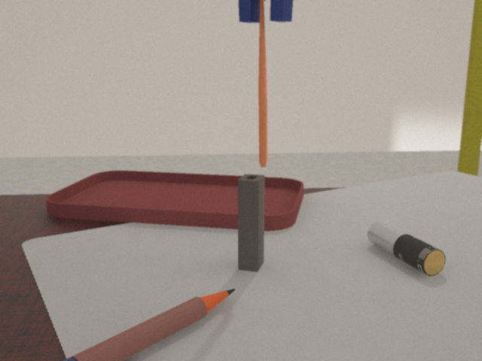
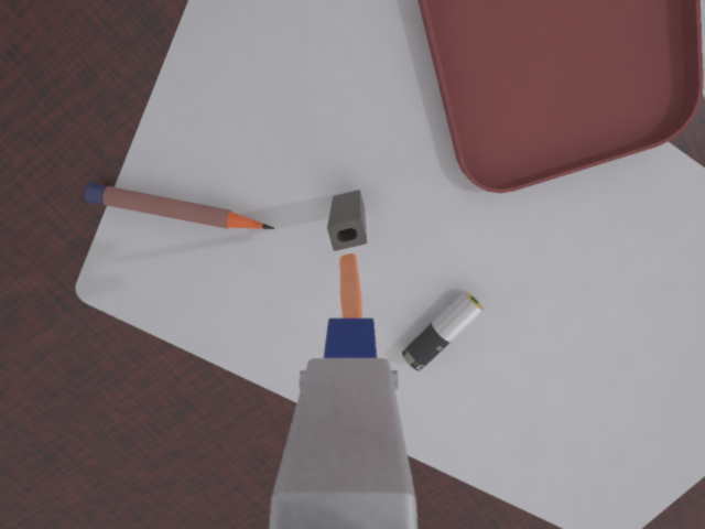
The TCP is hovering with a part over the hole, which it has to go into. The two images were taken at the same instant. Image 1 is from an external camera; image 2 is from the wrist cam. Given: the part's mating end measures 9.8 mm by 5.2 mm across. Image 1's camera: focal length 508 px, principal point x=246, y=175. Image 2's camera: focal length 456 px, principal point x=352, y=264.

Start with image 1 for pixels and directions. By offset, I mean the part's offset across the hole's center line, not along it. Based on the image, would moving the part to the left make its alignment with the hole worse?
No
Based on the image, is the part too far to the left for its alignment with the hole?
No
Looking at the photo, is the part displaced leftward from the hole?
No
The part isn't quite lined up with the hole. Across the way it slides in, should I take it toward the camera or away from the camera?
away
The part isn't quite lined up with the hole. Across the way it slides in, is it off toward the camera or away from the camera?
toward
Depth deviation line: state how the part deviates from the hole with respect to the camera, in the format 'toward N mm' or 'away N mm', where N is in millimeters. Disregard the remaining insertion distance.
toward 4 mm
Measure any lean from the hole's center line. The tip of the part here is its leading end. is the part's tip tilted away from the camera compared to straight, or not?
no
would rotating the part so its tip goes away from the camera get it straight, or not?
yes
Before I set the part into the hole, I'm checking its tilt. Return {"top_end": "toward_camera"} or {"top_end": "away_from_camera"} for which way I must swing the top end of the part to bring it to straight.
{"top_end": "toward_camera"}
